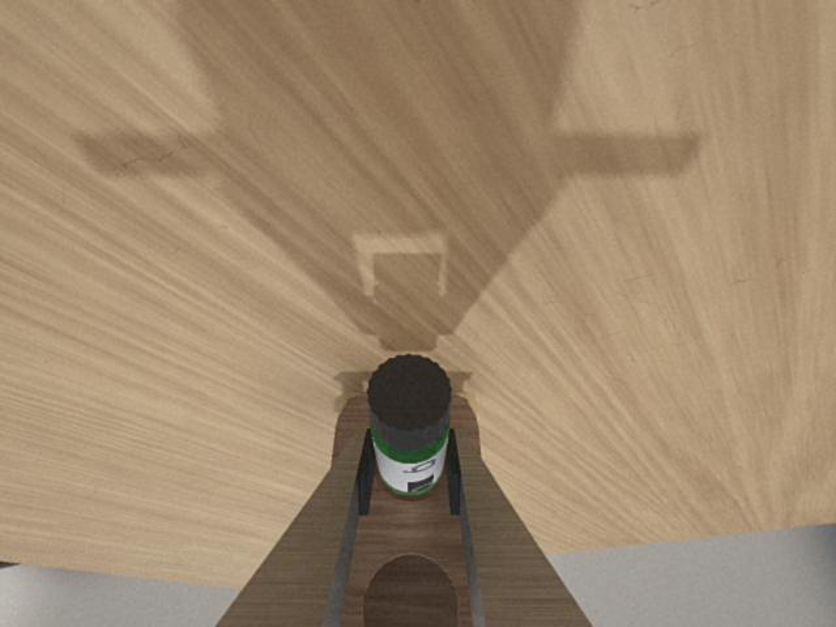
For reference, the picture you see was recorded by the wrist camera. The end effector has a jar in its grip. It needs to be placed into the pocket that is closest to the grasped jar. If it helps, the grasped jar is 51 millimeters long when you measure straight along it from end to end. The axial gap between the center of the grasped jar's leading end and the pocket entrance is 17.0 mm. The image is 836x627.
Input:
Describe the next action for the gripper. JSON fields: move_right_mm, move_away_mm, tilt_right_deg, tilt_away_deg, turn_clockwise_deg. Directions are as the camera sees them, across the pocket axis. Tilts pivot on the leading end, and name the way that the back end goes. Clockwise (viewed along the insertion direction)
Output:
{"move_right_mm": 0.4, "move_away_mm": 7.1, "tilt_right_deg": 0, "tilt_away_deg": 1, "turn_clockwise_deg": 0}
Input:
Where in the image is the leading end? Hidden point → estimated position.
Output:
[410, 463]
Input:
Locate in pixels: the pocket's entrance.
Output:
[411, 459]
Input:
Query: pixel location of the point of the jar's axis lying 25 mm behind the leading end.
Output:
[410, 433]
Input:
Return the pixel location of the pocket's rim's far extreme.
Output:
[410, 422]
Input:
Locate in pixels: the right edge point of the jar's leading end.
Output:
[436, 462]
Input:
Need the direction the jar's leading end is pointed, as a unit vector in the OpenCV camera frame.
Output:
[-0.01, 0.60, 0.80]
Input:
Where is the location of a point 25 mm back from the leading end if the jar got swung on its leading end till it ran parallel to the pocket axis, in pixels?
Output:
[409, 432]
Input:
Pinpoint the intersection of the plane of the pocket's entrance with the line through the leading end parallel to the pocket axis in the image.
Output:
[411, 480]
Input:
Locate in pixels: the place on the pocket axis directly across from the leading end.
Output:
[411, 441]
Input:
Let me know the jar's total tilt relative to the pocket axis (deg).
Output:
1
